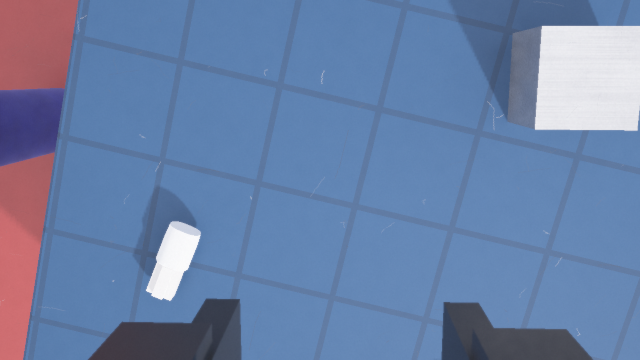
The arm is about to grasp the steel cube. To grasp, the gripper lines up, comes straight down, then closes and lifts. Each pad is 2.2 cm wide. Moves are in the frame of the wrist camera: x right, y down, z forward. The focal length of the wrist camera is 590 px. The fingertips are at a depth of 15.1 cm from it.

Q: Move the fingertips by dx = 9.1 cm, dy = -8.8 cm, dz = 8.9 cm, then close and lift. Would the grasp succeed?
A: Yes.

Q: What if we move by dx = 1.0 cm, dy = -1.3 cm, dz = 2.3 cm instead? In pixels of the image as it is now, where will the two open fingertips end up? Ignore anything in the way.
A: (285, 271) and (458, 273)

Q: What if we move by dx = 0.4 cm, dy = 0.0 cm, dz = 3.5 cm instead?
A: (270, 307) and (432, 310)

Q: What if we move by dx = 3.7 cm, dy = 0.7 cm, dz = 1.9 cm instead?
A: (376, 343) and (554, 346)

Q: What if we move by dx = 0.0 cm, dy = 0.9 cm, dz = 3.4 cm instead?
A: (255, 335) and (417, 337)

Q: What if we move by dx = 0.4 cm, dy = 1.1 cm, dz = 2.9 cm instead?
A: (268, 348) and (435, 351)

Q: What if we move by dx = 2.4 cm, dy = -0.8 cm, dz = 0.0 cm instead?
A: (333, 304) and (533, 307)
